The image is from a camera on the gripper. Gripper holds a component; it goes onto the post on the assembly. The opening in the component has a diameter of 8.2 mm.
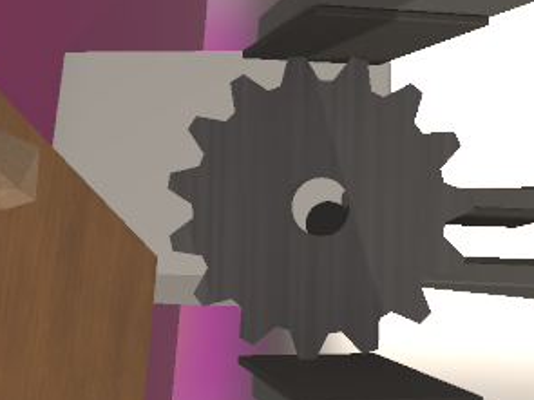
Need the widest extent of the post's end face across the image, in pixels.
46 px
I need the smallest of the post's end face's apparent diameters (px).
45 px
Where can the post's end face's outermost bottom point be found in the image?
[328, 246]
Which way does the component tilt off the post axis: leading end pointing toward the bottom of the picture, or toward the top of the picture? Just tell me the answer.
Up
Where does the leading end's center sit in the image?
[321, 207]
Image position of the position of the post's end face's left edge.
[305, 224]
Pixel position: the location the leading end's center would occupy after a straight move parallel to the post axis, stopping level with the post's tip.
[324, 210]
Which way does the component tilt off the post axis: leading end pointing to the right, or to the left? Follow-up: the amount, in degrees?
Left, 3°
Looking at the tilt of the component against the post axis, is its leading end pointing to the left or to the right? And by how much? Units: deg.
Left, 3°
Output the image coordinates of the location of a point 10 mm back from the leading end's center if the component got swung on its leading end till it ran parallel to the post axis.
[313, 198]
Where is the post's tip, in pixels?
[328, 223]
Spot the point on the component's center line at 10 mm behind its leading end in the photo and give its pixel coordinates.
[318, 206]
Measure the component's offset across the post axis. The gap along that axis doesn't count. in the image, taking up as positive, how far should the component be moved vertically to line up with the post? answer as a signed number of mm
-1.9 mm
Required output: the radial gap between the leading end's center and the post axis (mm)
2.0 mm
